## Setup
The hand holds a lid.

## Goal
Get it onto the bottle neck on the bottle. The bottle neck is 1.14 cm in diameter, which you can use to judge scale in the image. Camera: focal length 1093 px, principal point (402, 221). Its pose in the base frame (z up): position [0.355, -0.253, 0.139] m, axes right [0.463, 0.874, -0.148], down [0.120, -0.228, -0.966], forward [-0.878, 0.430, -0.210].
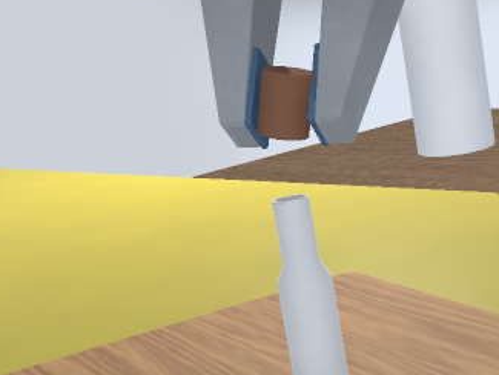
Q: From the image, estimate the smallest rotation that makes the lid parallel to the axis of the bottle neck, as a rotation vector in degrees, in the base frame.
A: [12, -10, 0]

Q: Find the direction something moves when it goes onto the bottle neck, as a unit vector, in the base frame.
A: [0.00, 0.00, -1.00]

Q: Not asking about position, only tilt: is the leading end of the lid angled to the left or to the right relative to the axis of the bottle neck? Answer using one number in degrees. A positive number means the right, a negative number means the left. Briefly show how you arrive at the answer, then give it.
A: Leading end at (283, 135)
10 mm back along its center line: (286, 102)
If it were straight, that would be at (277, 102)
The difference has a component of 8.5 px to the right
At about 3.38 px/mm, that's 8.5 / 3.38 = 2.5 mm
Its top leans asin(2.5 / 10) = 14° that way, so its leading end points to the left
Answer: -14

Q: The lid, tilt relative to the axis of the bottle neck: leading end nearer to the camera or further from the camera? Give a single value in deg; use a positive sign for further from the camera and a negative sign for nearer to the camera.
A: 5

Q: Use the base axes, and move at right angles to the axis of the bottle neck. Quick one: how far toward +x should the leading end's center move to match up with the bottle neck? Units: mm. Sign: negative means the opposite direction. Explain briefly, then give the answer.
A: Move to the right ≈ -1.2 mm, along [0.35, 0.94, 0.00]
Move further from the camera ≈ 0.0 mm, along [-0.94, 0.35, 0.00]
x: -1.2 × 0.35 + 0.0 × -0.94 = -0.4 mm
Answer: -0.4

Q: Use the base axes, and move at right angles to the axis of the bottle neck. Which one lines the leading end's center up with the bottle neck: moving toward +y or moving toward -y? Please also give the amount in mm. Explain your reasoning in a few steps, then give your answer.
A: Move to the right ≈ -1.2 mm, along [0.35, 0.94, 0.00]
Move further from the camera ≈ 0.0 mm, along [-0.94, 0.35, 0.00]
y: -1.2 × 0.94 + 0.0 × 0.35 = -1.1 mm
Answer: -y, 1.1 mm

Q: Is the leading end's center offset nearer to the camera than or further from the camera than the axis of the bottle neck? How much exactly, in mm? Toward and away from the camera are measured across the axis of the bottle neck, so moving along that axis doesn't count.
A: Unclear from this view: probably between 2.0 mm nearer and 10.0 mm further. I'd look again from closer, or from another side.

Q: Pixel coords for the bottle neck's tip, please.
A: (290, 198)

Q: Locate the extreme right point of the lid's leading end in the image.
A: (308, 137)

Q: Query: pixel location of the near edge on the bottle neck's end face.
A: (290, 201)

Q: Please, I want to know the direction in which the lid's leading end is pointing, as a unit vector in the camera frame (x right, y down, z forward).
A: [-0.12, 0.96, 0.26]

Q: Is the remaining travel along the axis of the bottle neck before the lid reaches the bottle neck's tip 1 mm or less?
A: No

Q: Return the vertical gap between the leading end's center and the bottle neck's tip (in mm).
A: 19.3 mm

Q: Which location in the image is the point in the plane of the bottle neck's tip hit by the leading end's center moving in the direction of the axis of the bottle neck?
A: (294, 197)

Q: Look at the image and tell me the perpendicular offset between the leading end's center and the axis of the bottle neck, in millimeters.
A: 1.2 mm
